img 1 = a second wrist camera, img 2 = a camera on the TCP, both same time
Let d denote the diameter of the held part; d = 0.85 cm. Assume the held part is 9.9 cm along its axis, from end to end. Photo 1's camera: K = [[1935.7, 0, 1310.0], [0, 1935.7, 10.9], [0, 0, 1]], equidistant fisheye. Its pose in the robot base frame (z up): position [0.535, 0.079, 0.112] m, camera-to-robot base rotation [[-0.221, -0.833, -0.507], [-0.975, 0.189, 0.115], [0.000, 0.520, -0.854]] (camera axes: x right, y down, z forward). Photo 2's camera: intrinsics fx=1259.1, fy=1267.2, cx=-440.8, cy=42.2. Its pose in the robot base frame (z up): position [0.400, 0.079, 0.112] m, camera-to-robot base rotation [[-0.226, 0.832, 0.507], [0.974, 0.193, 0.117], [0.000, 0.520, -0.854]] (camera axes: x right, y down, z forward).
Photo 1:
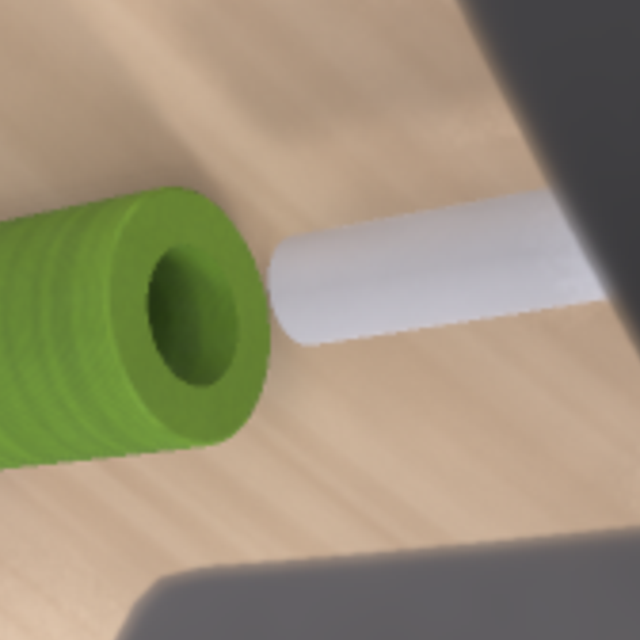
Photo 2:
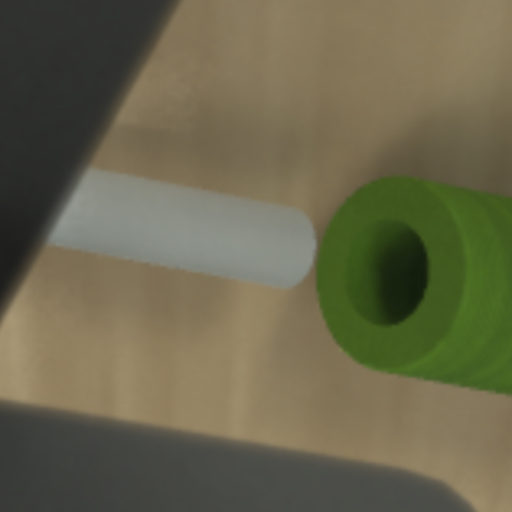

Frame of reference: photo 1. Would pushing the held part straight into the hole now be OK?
Yes. It's lined up and straight, so slide it straight in.
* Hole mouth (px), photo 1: (193, 315)
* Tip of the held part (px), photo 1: (302, 290)
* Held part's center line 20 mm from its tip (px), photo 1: (515, 253)
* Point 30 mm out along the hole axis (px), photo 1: (500, 264)
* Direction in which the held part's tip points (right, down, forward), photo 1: [-0.98, 0.19, 0.12]
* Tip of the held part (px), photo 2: (286, 247)
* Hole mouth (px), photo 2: (385, 271)
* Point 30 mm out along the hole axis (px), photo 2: (122, 221)
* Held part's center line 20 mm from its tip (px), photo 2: (110, 213)
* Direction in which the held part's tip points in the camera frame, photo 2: [0.97, 0.19, 0.12]
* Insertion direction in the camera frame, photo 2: [0.97, 0.19, 0.12]
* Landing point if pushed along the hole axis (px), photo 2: (380, 265)
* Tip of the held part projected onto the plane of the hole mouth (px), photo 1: (198, 307)
